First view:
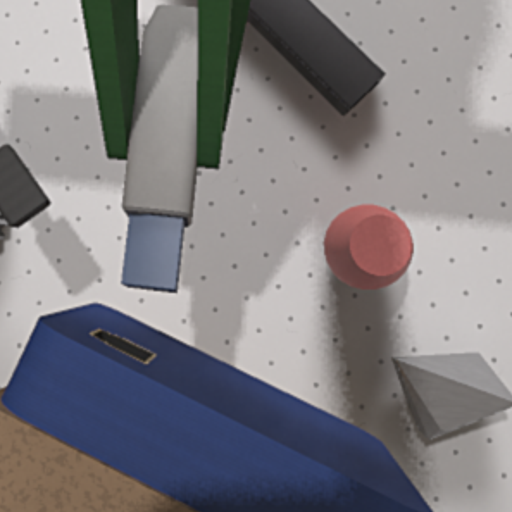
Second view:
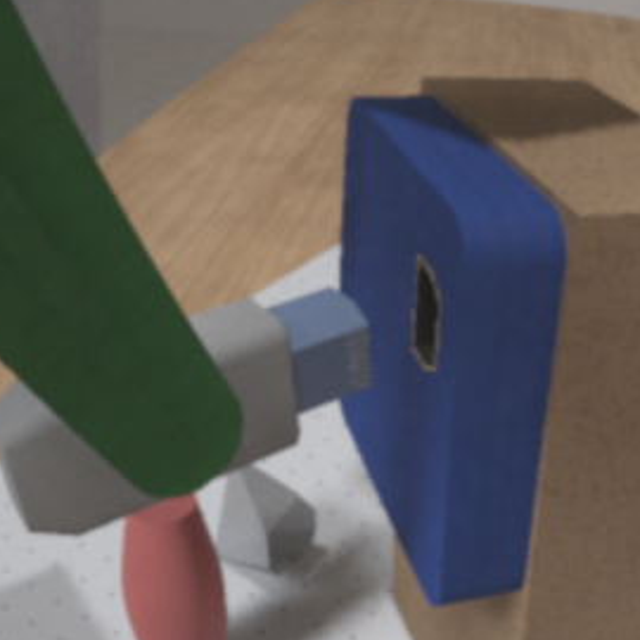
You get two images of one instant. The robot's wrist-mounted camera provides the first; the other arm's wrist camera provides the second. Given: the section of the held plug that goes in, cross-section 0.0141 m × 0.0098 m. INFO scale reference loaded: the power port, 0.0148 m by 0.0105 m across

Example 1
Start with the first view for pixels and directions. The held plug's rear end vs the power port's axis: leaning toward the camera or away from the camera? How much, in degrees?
7° away

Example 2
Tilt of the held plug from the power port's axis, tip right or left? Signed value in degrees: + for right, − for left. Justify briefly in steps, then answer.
Tip at (149, 288)
50 mm back along its center line: (179, 31)
If it were straight, that would be at (260, 45)
The difference has a component of 81.2 px left
At about 5.21 px/mm, that's 81.2 / 5.21 = 15.6 mm
Its rear end leans asin(15.6 / 50) = 18° that way, so its tip points right
Answer: 18

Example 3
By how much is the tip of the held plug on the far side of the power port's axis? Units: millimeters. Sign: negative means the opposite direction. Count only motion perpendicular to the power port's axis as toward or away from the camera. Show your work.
The first view: tip at (149, 288), power port at (123, 345)
The second view: tip at (353, 341), power port at (426, 318)
Let g be the gap along the axis, d the offset away from the first view's camera, and s the offset to the right in the first view
s ≈ 0.2 mm
In the first view it looks 11.1 mm out along the axis: 0.99 g + 0.14 d = 11.1
In the second view it looks 2.4 mm across the axis (down is positive): 0.92 d - 0.39 s = 2.4
Solving: g = 10.8 mm, d = 2.7 mm
Answer: 2.7
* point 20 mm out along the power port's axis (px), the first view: (169, 243)
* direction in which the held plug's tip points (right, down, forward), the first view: [-0.12, 0.97, -0.21]
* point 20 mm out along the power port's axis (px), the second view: (291, 330)
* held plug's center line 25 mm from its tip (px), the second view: (197, 399)
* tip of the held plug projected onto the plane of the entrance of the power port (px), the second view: (425, 335)
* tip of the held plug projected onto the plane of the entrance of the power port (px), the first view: (124, 343)

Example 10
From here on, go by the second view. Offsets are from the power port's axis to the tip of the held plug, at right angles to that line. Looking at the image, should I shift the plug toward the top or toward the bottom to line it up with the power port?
Shift it toward the top of the image.

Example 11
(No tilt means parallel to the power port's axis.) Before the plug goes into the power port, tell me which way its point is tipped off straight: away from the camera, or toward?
Away

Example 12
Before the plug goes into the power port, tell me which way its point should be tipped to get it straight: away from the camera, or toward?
Toward
